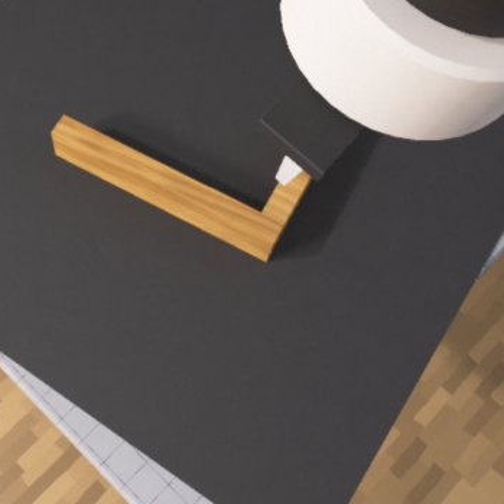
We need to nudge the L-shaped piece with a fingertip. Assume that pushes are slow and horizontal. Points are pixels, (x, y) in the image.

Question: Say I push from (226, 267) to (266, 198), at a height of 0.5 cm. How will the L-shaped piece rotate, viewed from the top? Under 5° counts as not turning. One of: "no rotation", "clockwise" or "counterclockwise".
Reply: counterclockwise
